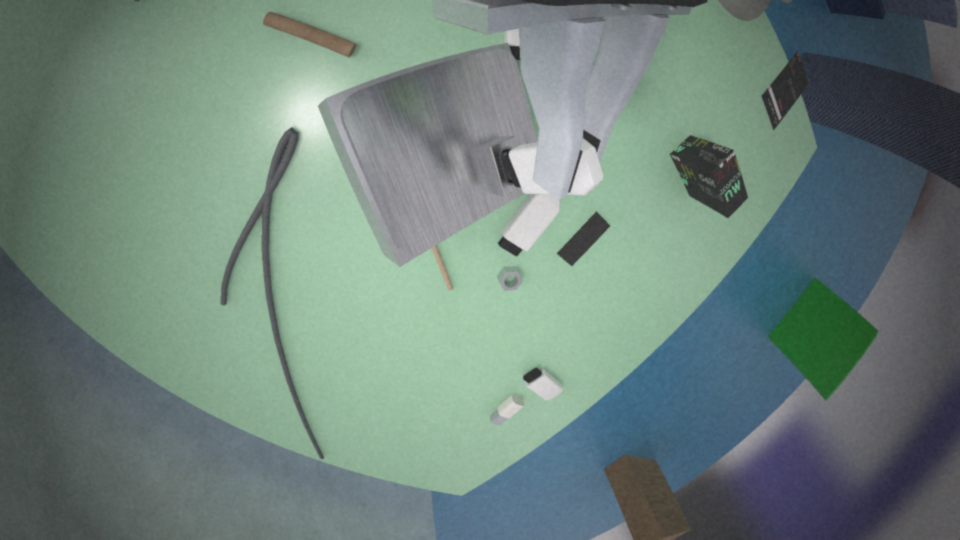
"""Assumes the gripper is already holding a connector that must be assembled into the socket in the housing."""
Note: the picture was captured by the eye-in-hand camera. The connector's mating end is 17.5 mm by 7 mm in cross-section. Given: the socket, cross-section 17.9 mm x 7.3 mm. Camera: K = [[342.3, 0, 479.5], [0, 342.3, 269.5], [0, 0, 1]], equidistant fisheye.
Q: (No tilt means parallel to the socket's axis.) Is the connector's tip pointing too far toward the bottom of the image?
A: Yes
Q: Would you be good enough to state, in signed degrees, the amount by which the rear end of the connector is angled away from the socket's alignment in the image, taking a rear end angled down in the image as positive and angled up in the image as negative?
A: -7°
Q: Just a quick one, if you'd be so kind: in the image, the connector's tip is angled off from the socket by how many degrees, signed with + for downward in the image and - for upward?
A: +7°
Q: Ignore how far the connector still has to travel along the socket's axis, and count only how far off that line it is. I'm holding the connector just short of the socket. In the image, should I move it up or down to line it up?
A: up
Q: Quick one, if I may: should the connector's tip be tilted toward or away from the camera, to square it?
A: Toward
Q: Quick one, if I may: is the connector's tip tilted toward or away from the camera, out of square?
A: Away
